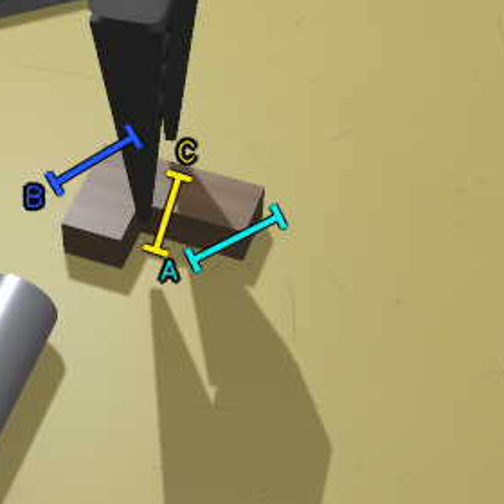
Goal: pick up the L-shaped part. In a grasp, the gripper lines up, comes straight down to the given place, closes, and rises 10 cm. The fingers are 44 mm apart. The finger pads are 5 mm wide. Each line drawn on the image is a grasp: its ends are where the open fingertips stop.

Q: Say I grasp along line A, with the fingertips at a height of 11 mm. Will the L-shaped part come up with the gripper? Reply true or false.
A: false
